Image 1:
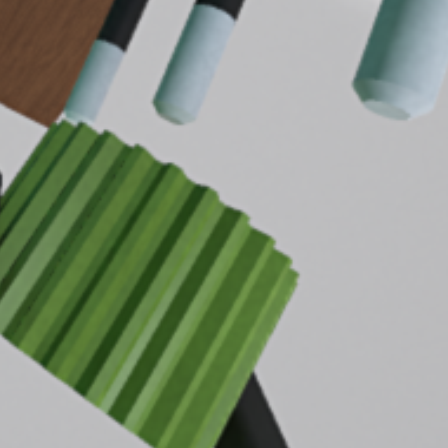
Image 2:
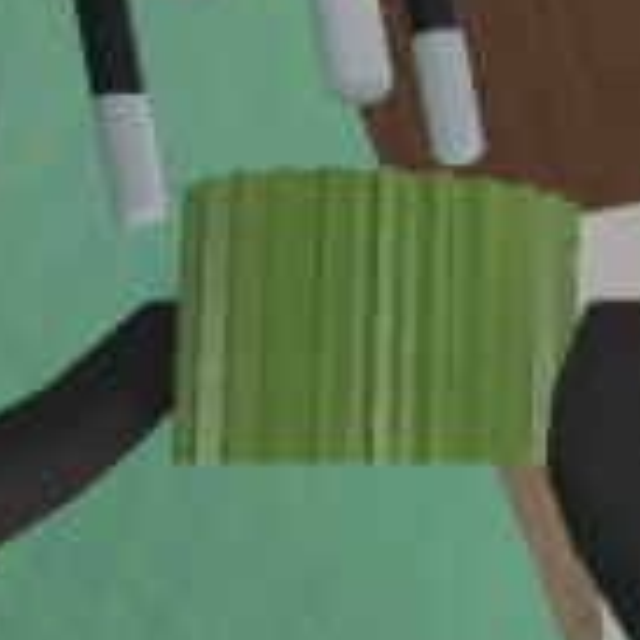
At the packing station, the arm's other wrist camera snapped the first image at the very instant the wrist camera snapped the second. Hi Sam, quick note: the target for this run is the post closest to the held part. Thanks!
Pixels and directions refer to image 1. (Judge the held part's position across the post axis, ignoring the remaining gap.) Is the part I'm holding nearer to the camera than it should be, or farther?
It's nearer than it should be.

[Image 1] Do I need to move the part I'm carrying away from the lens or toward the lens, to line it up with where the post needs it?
I need to move it away from the lens.

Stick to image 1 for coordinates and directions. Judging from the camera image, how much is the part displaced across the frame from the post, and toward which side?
3.0 mm toward the right

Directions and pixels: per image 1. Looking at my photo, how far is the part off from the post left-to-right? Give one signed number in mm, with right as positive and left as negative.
+3.0 mm

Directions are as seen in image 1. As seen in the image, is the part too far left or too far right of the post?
Too far right

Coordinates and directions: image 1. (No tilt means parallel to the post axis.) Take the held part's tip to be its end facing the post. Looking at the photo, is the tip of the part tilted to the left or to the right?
To the right.

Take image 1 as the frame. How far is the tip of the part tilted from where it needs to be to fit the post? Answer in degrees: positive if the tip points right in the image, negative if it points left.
+9°

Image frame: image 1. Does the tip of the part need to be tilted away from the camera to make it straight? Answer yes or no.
no

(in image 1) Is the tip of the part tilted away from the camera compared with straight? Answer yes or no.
yes

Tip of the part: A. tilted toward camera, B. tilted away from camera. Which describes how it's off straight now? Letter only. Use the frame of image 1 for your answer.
B
